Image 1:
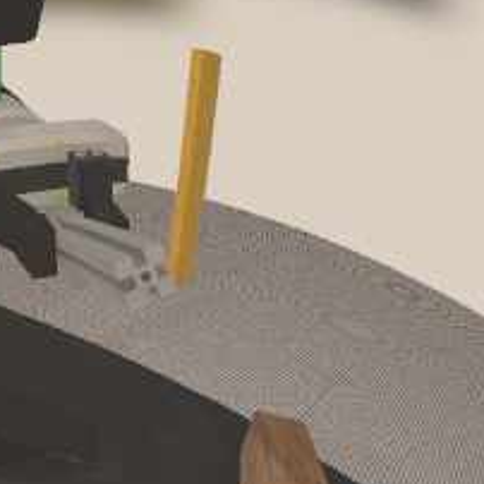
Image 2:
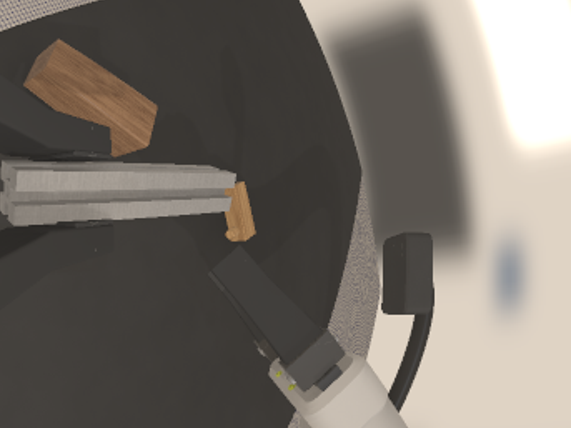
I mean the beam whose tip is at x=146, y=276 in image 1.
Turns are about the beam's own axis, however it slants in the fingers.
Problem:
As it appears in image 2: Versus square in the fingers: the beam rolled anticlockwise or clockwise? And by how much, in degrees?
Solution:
clockwise, 17 degrees

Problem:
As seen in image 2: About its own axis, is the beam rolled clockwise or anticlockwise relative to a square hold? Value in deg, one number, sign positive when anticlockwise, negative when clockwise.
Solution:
-17

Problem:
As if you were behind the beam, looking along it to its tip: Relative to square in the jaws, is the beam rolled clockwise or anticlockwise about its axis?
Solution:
clockwise

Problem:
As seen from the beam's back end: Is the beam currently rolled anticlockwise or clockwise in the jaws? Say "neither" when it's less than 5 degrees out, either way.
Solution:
clockwise
